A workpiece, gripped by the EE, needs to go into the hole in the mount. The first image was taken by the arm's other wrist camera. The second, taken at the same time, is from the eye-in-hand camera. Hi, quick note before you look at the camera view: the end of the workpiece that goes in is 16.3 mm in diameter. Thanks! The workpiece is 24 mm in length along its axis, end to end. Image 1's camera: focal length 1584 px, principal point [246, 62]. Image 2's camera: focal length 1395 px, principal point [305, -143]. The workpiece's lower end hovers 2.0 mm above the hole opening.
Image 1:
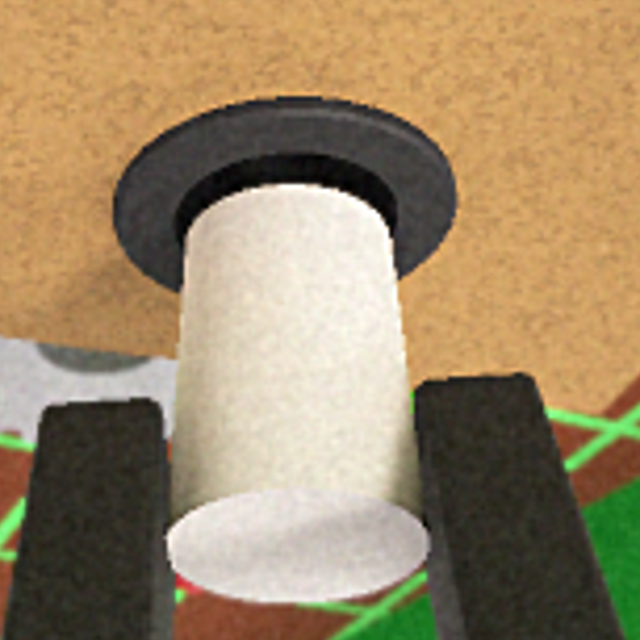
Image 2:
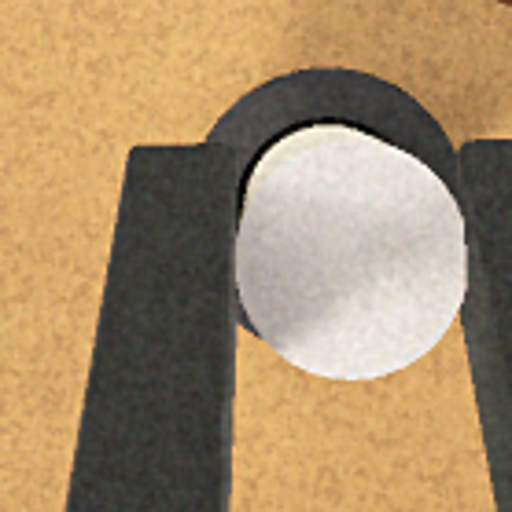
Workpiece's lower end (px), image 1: [287, 246]
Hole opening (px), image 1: [286, 221]
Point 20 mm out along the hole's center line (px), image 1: [305, 464]
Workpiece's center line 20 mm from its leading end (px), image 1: [295, 493]
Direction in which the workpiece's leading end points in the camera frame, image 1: [-0.01, -0.75, 0.66]
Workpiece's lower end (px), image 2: [328, 211]
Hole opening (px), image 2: [327, 211]
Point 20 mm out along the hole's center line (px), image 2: [336, 246]
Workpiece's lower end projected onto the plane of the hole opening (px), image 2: [327, 208]
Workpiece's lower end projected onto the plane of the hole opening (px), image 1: [286, 223]
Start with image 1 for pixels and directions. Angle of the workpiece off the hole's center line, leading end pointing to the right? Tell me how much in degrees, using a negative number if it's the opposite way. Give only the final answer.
2.3
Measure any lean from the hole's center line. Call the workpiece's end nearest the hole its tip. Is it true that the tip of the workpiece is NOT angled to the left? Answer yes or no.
yes
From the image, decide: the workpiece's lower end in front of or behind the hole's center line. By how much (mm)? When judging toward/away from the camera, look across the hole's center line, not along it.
0 mm
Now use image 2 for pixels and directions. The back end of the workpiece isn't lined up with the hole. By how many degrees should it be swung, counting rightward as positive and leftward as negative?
-2.3°
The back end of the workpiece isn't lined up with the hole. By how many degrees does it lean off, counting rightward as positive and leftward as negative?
+2.3°
